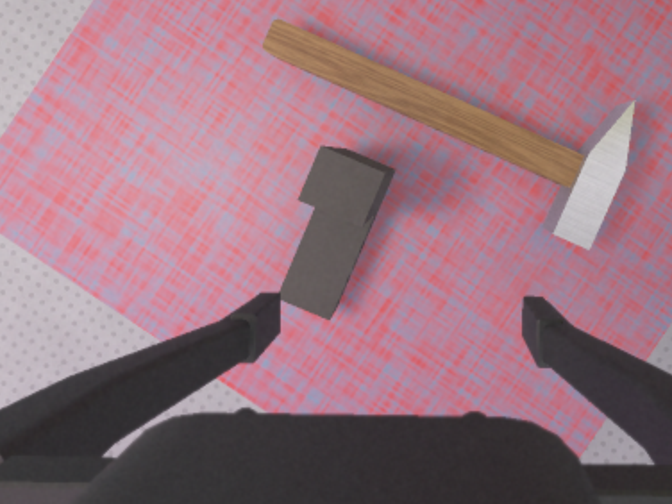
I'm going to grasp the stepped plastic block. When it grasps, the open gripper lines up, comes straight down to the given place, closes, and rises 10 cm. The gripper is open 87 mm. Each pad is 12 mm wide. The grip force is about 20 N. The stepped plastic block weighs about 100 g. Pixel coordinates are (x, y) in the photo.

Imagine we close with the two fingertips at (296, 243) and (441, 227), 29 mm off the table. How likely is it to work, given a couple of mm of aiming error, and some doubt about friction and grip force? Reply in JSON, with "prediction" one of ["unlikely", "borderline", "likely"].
{"prediction": "unlikely"}
